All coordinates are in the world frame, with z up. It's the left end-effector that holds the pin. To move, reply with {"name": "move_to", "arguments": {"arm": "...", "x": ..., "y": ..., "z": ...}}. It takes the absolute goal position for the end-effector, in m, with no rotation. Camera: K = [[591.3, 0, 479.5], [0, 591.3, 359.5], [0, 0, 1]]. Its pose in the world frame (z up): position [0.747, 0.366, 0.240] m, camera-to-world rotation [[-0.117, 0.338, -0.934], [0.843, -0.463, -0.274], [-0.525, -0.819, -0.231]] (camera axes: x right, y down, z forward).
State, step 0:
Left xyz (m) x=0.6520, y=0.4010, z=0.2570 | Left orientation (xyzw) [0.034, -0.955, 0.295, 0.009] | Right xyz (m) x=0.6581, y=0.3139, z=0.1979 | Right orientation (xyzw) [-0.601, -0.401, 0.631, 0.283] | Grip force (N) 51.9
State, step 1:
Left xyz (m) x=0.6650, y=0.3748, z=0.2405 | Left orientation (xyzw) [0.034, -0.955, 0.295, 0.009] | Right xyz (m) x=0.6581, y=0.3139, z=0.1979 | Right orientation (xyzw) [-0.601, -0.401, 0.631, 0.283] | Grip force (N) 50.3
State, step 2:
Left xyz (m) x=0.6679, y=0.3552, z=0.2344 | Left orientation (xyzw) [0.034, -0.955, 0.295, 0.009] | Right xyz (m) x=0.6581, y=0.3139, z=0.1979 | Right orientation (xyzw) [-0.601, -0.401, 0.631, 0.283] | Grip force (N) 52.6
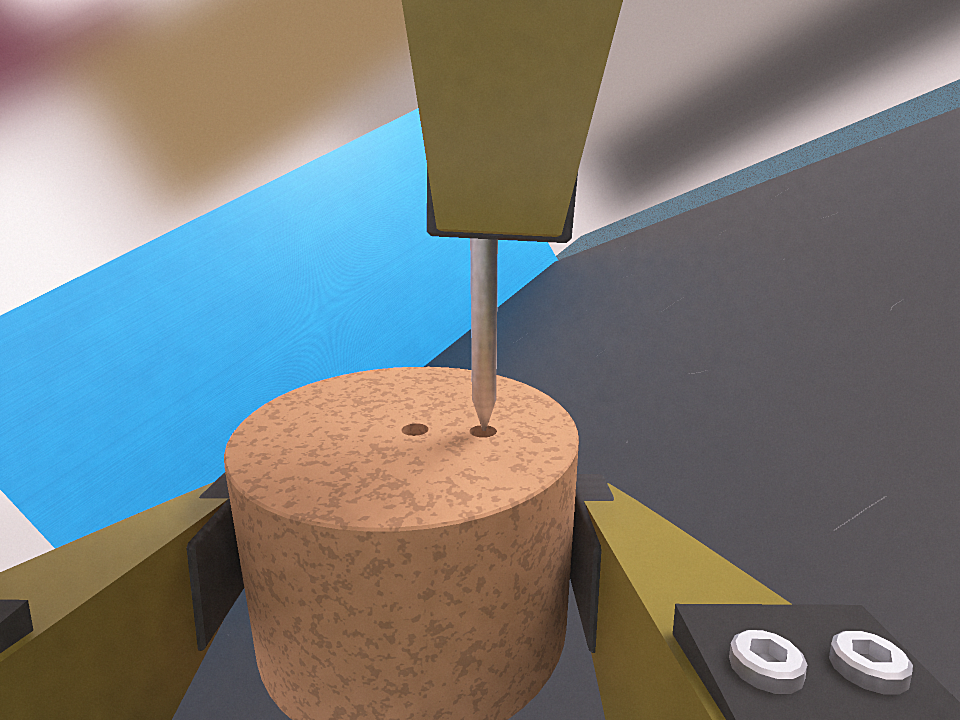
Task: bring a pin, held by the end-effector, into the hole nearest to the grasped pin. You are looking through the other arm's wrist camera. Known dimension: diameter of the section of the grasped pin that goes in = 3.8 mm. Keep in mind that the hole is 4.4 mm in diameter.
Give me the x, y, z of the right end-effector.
x=0.6581, y=0.3139, z=0.1979

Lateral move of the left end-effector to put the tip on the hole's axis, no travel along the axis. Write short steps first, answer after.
Now at x=0.6679, y=0.3552, z=0.2344
Move by x=0.0000, y=-0.0001, z=0.0001
x: 0.6679 + 0.0000 = 0.6679
y: 0.3552 - 0.0001 = 0.3551
z: 0.2344 + 0.0001 = 0.2345
Answer: {"name": "move_to", "arguments": {"arm": "left", "x": 0.6679, "y": 0.3551, "z": 0.2345}}

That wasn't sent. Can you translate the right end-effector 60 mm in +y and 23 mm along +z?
{"name": "move_to", "arguments": {"arm": "right", "x": 0.6581, "y": 0.3739, "z": 0.2209}}
